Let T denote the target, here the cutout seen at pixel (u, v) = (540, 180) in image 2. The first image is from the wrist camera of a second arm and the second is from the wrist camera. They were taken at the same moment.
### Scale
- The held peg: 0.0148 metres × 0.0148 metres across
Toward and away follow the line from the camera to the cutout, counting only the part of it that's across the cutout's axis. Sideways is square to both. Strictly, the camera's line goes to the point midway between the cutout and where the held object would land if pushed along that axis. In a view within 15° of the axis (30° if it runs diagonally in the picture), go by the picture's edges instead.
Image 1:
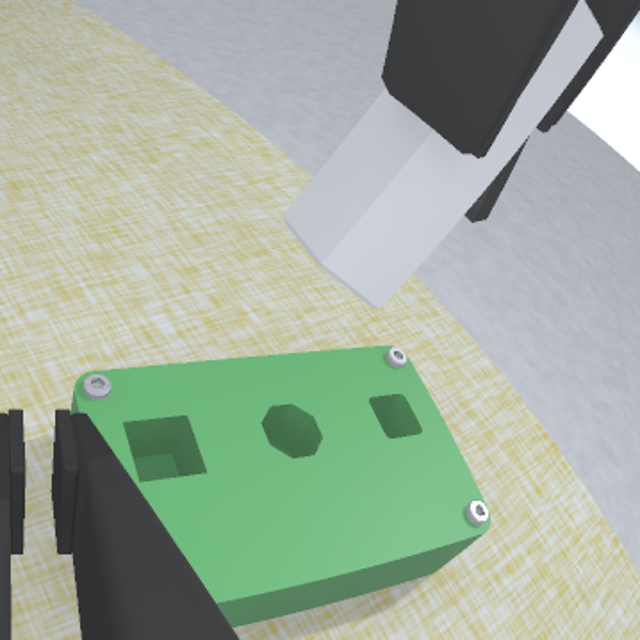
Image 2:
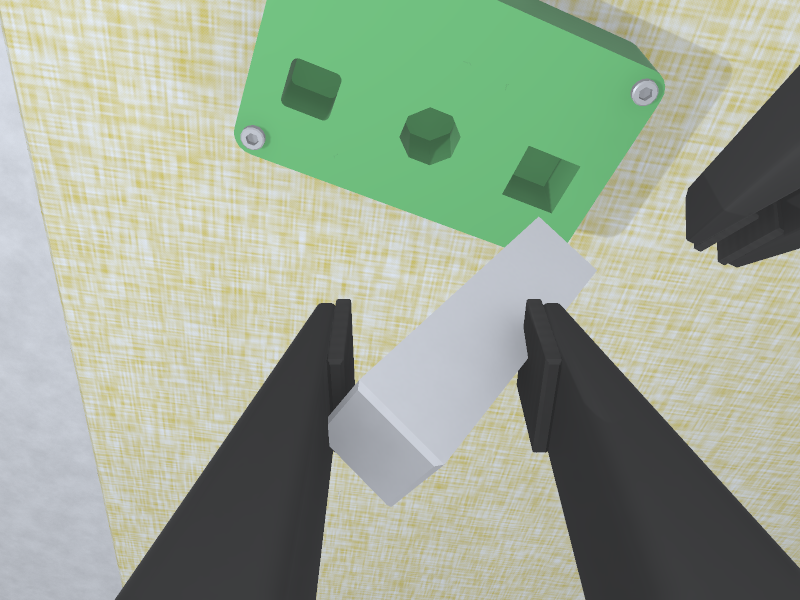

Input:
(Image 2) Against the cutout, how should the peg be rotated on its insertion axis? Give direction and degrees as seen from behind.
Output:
Anticlockwise 9°

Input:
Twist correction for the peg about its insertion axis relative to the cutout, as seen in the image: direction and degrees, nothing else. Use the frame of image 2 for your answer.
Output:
counterclockwise 9°

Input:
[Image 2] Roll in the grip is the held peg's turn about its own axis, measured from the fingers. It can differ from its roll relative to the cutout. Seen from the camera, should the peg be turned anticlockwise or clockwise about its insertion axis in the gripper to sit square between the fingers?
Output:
Anticlockwise

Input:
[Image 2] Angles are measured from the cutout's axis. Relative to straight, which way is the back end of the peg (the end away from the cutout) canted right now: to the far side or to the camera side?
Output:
Camera side

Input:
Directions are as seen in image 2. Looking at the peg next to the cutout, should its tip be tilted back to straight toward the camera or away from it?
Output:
Its tip should be tilted back toward the camera.

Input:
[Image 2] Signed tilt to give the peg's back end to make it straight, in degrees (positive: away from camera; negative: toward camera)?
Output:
+16°

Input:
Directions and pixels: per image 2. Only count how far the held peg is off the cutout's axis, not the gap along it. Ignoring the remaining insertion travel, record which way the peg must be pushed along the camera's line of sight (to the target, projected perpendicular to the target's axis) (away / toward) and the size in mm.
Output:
Away, 14 mm

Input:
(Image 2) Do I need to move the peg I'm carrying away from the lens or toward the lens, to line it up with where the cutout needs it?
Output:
I need to move it away from the lens.

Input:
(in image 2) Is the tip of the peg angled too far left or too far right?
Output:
Too far right

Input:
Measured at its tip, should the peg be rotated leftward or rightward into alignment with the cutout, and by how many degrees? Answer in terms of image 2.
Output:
Leftward, 26°

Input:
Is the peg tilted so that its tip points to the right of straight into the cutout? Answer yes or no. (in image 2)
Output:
yes

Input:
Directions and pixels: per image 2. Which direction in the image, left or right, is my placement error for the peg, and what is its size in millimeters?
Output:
Left, 4 mm
